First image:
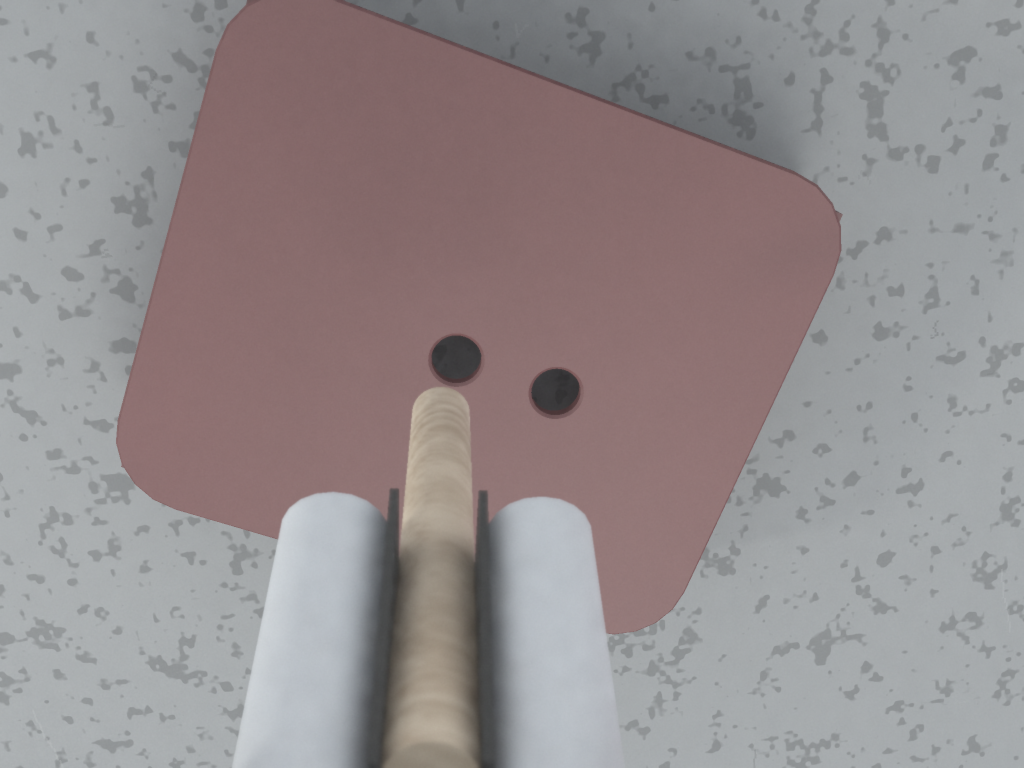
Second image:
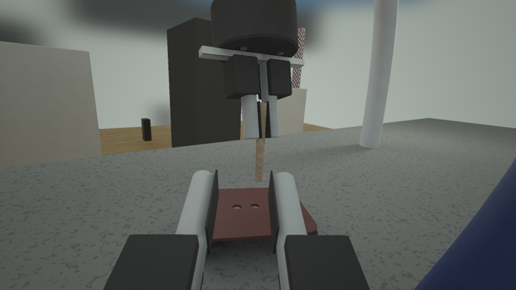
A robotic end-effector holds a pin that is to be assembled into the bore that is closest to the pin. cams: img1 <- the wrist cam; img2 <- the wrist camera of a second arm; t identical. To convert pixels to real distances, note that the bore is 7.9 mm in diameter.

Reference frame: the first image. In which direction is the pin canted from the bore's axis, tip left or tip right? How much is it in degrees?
0°

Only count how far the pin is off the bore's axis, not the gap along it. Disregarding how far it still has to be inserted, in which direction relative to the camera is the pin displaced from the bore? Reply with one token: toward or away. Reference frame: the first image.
toward

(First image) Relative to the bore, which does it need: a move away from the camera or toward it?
away

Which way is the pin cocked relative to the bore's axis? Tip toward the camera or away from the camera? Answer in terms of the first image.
Toward

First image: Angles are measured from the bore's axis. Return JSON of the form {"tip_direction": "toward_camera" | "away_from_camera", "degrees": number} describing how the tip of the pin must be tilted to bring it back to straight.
{"tip_direction": "away_from_camera", "degrees": 2}

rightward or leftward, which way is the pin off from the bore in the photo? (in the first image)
leftward

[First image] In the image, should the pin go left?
No

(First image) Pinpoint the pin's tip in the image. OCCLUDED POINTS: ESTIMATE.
(441,413)

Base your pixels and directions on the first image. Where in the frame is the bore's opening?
(456,360)

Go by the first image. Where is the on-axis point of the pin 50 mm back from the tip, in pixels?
(434,627)

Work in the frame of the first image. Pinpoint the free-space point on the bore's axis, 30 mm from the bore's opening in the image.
(457,432)

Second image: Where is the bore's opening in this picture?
(254,205)

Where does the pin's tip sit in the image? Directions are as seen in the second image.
(258,180)

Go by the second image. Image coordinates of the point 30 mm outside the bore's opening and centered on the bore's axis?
(256,176)

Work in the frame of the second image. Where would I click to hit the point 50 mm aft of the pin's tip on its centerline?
(261,126)

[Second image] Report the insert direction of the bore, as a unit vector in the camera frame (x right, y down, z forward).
[-0.06, 0.96, 0.26]

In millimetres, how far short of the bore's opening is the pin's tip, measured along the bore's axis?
26 mm

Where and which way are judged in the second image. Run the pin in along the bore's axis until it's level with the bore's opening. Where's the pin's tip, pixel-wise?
(257,205)

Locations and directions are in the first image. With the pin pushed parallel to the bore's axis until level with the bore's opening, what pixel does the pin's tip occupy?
(442,354)
